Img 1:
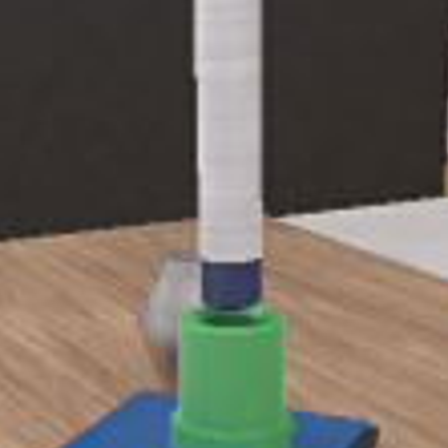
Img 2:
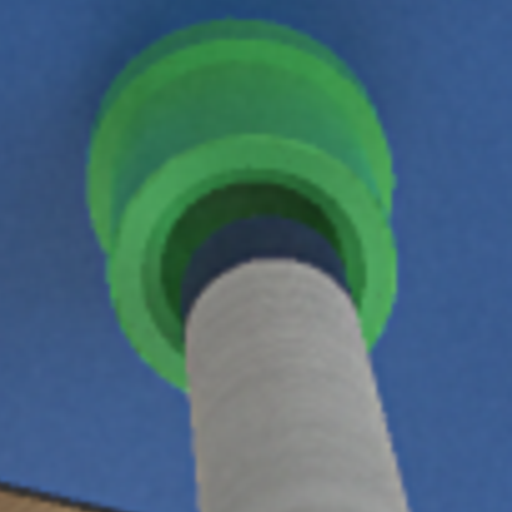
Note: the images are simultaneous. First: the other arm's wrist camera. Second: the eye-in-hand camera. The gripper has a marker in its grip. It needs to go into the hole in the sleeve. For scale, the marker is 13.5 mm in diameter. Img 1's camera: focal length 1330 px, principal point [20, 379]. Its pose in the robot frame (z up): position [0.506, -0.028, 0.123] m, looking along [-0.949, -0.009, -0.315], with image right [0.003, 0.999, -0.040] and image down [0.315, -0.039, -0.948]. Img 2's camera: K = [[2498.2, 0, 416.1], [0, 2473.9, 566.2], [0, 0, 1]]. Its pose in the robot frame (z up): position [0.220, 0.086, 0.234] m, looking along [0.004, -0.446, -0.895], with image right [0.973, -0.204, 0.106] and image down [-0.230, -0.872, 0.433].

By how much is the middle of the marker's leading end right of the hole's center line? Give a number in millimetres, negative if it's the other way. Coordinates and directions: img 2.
1

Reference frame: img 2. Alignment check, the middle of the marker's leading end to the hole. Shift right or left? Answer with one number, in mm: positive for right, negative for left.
-1

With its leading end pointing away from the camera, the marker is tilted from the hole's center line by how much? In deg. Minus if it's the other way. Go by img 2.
-1.4
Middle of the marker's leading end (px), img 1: [231, 303]
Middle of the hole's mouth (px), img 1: [232, 316]
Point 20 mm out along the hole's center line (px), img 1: [233, 230]
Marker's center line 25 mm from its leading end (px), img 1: [230, 194]
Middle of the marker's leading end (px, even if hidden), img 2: [264, 291]
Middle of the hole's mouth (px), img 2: [254, 275]
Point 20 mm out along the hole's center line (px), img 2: [267, 362]
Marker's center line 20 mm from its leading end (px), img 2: [280, 386]
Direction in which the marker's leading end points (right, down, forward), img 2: [-0.12, -0.45, 0.88]
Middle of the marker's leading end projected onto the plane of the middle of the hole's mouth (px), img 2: [261, 277]
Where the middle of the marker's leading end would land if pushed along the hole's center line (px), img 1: [231, 317]
